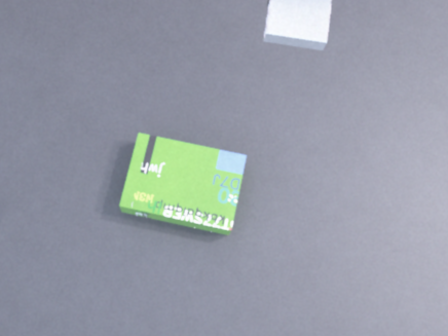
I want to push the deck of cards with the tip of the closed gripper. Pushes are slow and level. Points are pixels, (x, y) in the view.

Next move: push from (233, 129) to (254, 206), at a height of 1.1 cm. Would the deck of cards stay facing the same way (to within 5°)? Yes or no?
No
